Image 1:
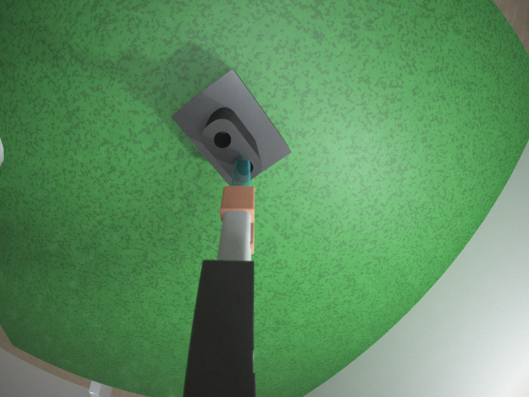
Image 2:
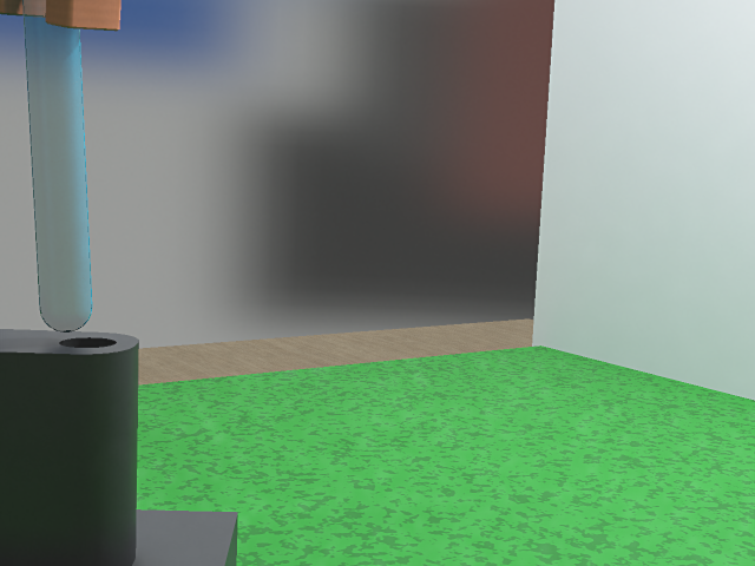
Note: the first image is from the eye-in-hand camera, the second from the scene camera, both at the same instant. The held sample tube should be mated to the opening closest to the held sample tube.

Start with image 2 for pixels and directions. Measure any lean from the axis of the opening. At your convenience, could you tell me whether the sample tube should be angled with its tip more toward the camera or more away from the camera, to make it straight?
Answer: Toward

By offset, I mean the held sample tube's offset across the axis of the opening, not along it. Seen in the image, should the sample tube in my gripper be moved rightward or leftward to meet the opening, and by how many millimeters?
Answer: Rightward, 5.1 mm

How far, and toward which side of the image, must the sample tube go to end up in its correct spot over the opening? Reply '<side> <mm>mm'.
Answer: right 5.1mm

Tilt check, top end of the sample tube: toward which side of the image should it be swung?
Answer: Right

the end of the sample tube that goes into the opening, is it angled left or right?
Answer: right

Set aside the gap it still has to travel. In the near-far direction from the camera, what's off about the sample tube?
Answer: It's too far from the camera.

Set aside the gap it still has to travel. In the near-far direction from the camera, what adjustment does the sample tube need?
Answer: Move it nearer the camera.

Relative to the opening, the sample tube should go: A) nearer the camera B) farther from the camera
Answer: A
